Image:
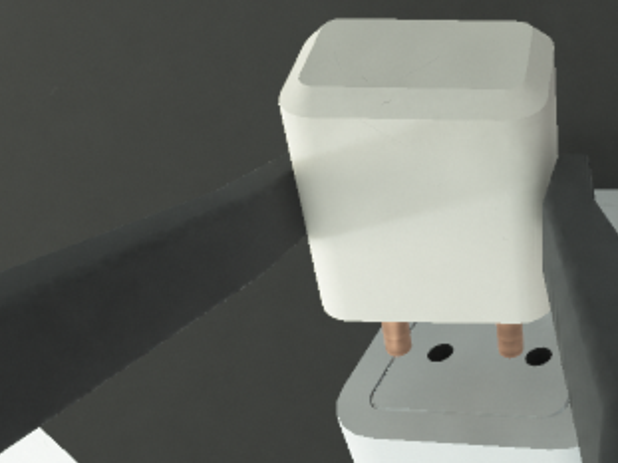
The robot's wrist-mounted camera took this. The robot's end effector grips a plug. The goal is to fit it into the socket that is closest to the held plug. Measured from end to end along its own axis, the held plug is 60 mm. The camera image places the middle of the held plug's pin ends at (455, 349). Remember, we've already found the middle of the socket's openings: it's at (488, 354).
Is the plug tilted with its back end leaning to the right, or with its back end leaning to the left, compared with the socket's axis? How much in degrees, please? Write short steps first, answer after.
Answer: Tip at (455, 349)
50 mm back along its center line: (426, 110)
If it were straight, that would be at (379, 90)
The difference has a component of 40.4 px to the right
At about 7.01 px/mm, that's 40.4 / 7.01 = 5.8 mm
Its back end leans asin(5.8 / 50) = 7° that way, so its tip points to the left
Answer: 7° right

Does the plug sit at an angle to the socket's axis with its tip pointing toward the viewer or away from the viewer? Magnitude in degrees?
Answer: 10° away

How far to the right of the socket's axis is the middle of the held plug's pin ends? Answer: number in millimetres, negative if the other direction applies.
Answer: -5.3

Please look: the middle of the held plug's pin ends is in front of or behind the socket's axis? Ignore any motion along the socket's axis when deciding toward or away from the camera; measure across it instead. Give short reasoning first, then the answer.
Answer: Tip at (455, 349), socket at (488, 354)
Gap along the axis ≈ 8.4 mm
Pushed straight in, it lands at (466, 386)
Its miss has a component of 23.6 px toward the viewer
Scale that way ≈ 3.65 px/mm
Offset = 23.6 / 3.65 = 6.5 mm
Answer: in front

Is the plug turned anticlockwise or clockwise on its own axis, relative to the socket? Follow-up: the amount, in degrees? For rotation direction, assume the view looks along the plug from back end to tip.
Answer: 12° anticlockwise

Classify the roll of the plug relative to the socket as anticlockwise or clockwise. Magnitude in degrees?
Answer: 12° anticlockwise
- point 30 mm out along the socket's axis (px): (450, 216)
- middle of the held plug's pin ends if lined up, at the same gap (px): (478, 317)
